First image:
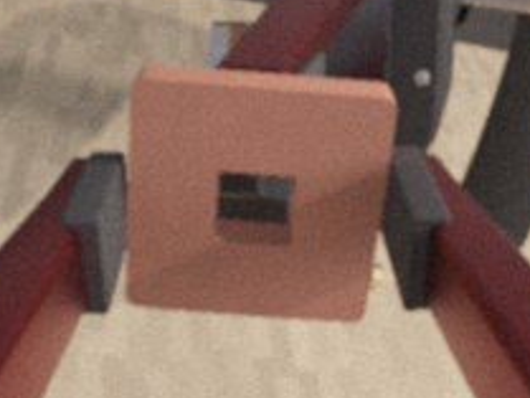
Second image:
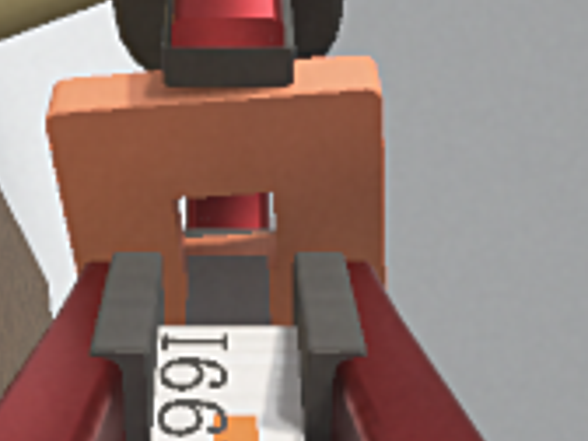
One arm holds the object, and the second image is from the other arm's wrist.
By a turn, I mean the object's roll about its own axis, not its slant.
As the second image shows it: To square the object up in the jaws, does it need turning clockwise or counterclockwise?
Clockwise
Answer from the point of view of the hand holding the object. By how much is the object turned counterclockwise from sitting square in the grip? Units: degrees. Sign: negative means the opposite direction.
-5
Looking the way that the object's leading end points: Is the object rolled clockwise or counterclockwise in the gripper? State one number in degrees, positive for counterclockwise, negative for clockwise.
-5
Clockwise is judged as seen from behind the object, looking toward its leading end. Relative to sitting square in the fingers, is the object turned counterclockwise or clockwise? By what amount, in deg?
5 deg clockwise
